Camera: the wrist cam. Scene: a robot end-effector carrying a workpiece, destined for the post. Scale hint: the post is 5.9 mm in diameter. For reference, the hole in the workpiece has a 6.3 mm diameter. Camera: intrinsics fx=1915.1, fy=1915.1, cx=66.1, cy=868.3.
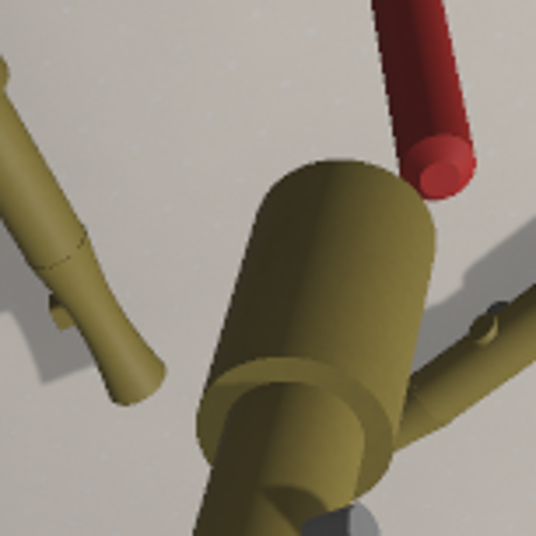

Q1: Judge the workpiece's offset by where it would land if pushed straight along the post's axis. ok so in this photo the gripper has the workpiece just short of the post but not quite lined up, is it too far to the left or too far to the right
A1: too far to the left
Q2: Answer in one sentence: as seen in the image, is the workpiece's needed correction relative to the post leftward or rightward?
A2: Its needed correction is rightward.
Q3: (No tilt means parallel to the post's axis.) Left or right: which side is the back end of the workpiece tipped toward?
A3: Left
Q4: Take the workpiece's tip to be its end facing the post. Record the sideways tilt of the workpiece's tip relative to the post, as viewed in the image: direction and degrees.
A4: Right, 13.6°
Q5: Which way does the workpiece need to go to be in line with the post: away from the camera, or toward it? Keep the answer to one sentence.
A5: It needs to go away from the camera.
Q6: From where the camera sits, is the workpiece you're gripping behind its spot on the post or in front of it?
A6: In front
